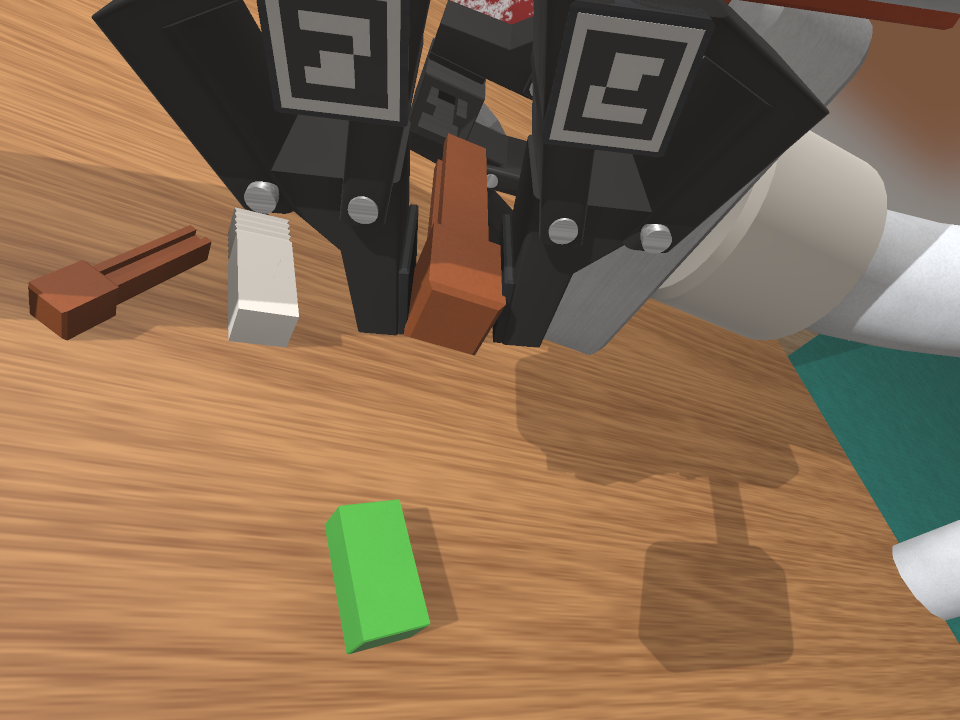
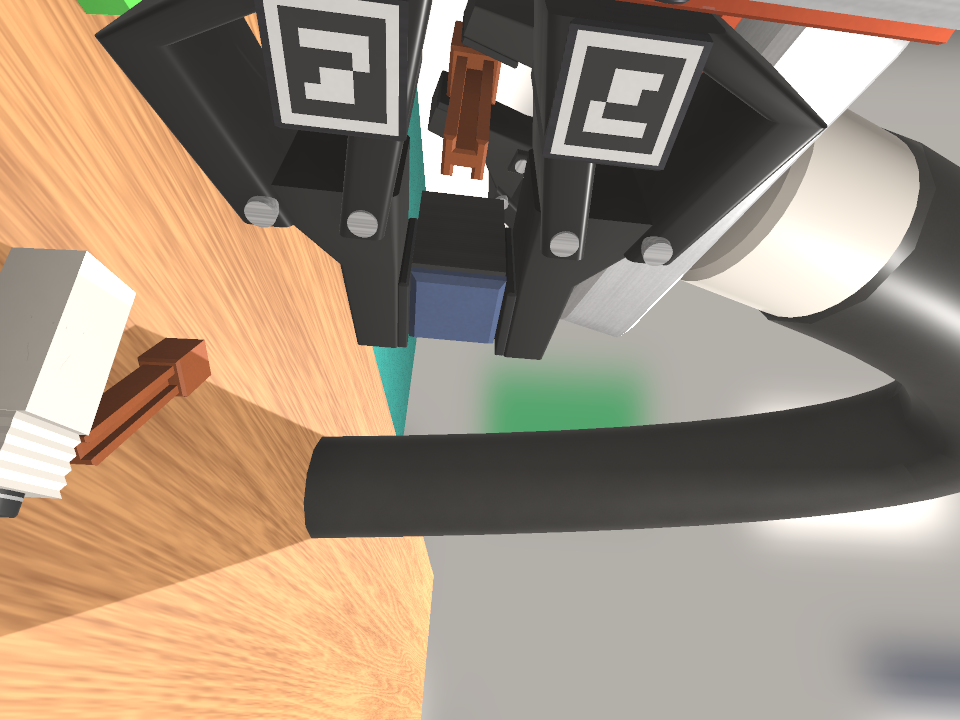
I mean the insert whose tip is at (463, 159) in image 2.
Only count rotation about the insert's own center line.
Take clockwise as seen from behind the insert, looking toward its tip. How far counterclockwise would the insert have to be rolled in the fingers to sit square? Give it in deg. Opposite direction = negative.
16

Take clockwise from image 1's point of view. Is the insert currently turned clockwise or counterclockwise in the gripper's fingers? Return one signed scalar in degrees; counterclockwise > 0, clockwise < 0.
-16

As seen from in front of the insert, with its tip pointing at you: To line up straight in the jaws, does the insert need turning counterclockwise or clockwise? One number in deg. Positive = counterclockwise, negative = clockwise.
-16
